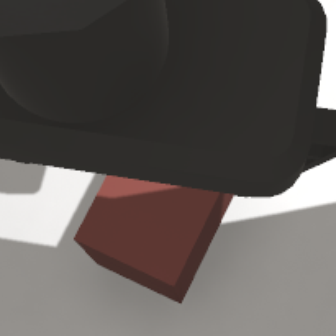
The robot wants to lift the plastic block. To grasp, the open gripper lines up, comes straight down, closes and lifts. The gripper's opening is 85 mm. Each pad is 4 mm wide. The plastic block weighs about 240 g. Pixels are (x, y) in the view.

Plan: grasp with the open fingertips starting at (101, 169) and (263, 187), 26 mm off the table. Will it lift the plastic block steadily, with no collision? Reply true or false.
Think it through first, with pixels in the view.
Way in: clear.
The fingers overlap it by 42 mm from their tips.
Width at the pads: 54 mm
Once gripped, the pads press on it about 20° from head-on.
Weight: about 240 g
Center of mass: (166, 206), 18 mm horizontally from the middle of where it's gripped
The pads can hold that.
Answer: true
